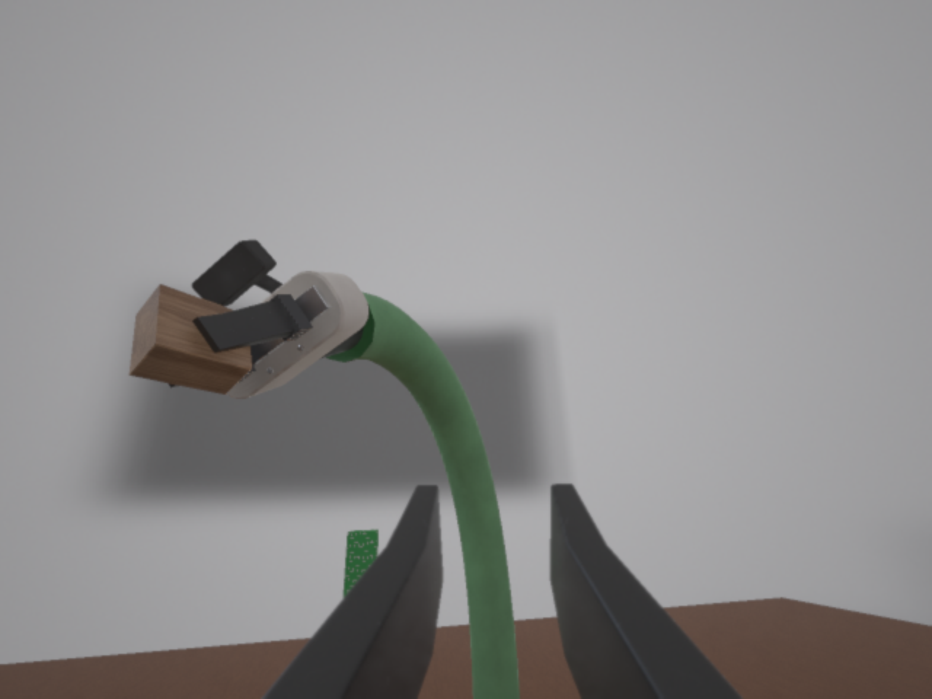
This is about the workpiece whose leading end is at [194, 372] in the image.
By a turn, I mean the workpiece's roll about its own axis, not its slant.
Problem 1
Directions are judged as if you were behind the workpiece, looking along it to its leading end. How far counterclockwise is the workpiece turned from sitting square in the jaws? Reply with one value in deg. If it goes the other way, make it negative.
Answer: -8

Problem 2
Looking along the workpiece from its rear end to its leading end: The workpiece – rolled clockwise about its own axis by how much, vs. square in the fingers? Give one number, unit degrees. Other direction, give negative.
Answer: 8
